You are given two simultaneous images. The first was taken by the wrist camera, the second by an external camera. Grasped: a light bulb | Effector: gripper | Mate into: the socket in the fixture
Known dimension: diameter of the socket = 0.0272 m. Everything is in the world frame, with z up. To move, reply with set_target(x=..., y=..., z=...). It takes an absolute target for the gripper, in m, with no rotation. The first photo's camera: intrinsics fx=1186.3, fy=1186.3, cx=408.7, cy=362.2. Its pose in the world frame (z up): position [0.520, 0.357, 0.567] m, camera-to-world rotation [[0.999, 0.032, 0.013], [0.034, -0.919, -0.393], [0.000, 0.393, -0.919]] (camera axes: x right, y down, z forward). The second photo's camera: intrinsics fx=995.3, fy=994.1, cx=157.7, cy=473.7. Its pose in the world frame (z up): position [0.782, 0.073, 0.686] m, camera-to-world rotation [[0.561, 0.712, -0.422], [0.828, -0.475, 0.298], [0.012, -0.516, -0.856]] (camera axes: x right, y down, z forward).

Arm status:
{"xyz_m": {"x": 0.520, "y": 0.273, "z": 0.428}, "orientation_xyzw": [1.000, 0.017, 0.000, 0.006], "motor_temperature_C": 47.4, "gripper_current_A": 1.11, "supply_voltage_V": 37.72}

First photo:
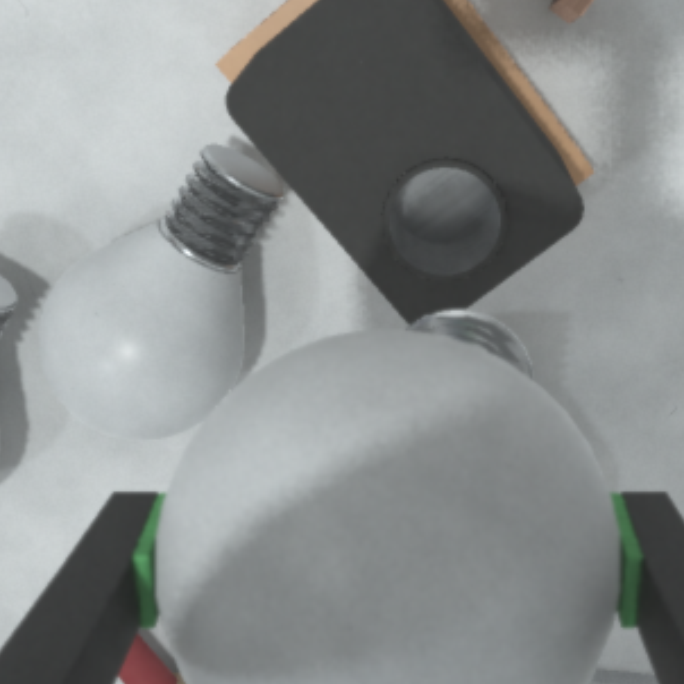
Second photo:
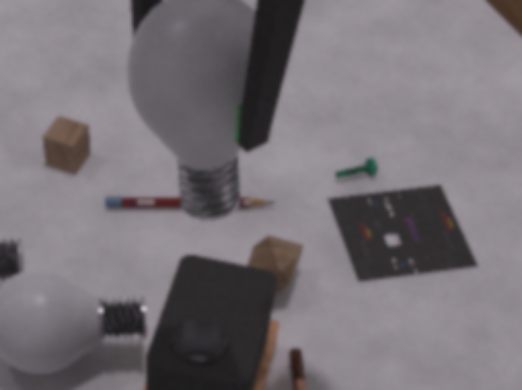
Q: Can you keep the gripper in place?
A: set_target(x=0.520, y=0.273, z=0.428)

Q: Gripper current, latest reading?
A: 1.11 A
